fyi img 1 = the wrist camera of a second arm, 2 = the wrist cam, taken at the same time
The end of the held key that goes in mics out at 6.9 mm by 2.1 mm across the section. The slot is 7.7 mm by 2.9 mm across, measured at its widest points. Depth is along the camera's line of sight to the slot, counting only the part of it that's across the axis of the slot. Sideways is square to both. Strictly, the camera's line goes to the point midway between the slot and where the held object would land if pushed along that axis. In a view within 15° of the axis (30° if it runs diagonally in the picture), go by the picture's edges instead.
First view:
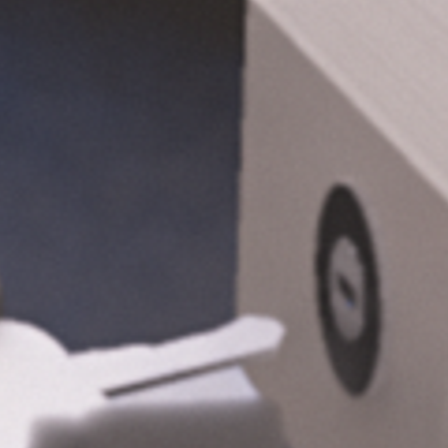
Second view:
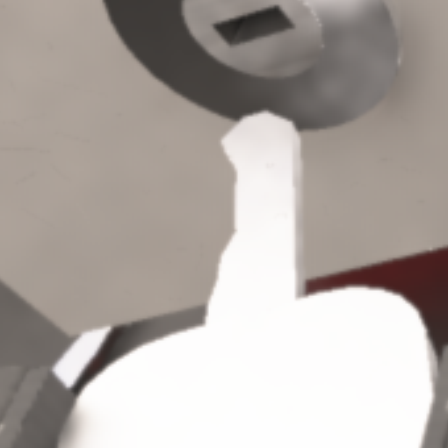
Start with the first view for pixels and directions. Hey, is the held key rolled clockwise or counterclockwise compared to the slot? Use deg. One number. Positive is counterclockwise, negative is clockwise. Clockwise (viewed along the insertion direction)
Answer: -13

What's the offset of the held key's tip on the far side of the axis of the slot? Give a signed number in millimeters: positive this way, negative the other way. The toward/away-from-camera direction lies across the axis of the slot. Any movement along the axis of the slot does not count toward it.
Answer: +2

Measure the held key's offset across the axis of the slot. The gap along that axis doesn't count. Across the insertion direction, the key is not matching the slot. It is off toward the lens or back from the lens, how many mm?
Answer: Back from the lens, 2 mm.

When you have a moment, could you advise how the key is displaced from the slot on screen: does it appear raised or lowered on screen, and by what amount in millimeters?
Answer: Lowered, 5 mm

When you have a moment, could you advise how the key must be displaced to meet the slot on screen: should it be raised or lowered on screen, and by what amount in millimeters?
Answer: Raised, 5 mm

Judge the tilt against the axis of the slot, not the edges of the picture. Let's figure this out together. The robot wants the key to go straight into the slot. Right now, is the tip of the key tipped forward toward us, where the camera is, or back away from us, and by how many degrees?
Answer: Back away from us, 18 degrees.

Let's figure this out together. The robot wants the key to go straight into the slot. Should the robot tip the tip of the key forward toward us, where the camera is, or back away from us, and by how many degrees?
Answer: Forward toward us, 18 degrees.

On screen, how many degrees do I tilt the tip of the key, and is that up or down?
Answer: 7°, down

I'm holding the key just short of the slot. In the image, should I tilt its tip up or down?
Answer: Down
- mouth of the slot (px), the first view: (346, 290)
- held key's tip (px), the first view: (277, 331)
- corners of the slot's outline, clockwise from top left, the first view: (338, 268), (356, 291), (355, 312), (337, 288)
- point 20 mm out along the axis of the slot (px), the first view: (194, 302)
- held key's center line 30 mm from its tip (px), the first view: (74, 382)
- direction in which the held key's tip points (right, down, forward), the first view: [0.83, -0.20, 0.53]
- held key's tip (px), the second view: (259, 123)
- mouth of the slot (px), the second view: (253, 25)
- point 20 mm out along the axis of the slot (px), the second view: (184, 167)
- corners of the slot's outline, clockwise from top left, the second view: (211, 24), (278, 4), (296, 27), (230, 46)
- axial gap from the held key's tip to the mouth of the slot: 9 mm
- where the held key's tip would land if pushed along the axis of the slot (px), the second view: (286, 63)
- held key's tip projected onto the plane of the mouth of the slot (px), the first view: (345, 326)

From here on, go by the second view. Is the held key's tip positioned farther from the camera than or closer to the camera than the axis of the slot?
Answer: farther

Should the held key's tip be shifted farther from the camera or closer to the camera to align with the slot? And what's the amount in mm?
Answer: closer, 3 mm
